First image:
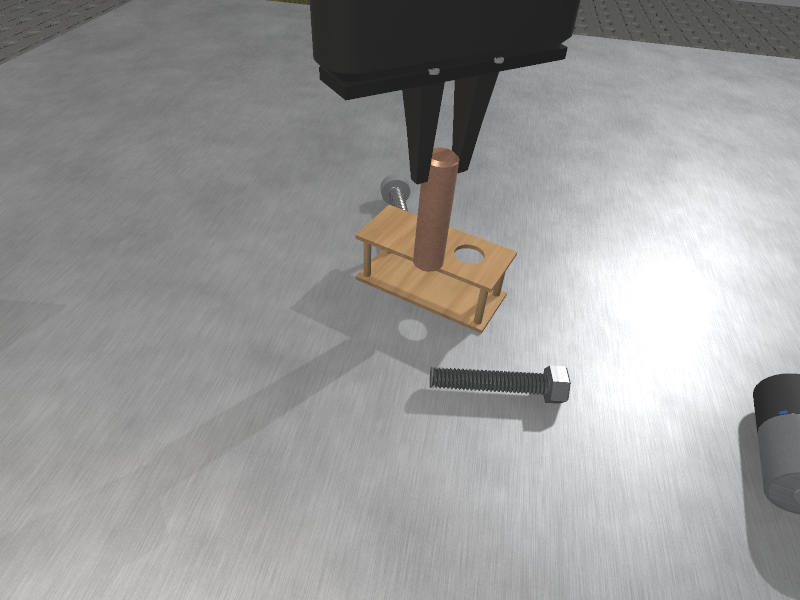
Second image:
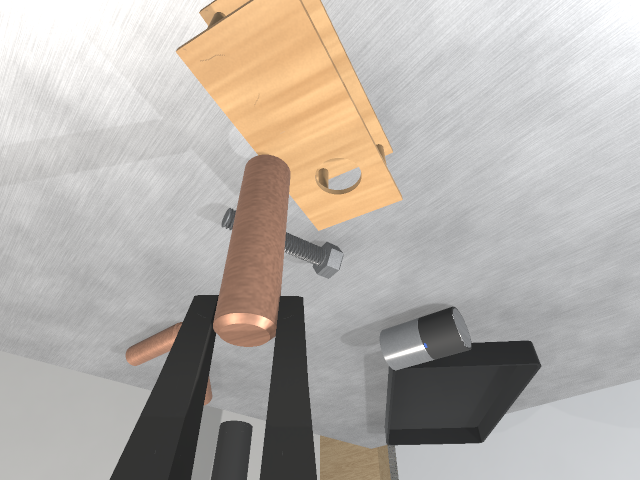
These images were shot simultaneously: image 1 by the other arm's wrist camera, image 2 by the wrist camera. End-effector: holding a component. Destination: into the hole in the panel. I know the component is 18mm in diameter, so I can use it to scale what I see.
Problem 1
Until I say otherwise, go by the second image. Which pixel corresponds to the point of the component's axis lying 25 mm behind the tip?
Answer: (261, 215)
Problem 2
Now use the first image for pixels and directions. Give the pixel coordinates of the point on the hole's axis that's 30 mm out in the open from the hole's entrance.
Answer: (476, 212)
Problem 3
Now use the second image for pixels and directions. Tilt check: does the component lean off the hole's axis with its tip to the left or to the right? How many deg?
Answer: 0 degrees
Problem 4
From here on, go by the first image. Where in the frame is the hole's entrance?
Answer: (469, 254)
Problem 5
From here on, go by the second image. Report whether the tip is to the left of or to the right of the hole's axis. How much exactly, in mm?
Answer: left, 28.1 mm
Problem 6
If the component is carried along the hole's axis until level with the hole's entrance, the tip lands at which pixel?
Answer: (268, 169)
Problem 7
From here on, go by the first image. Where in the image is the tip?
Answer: (427, 263)
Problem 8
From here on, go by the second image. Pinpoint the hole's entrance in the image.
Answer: (338, 176)
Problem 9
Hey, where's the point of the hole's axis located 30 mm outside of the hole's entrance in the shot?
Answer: (340, 231)
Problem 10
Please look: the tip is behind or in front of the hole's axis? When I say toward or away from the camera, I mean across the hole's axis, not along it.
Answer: in front
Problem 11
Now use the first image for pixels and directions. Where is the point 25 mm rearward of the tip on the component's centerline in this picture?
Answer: (432, 229)
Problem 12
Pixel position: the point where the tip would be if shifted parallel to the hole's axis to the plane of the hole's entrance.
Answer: (427, 264)
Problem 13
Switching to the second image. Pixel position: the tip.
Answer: (268, 169)
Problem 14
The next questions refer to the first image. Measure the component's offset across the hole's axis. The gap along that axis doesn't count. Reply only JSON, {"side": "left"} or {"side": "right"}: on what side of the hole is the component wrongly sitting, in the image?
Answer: {"side": "left"}
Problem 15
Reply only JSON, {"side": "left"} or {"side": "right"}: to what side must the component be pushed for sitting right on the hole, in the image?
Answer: {"side": "right"}
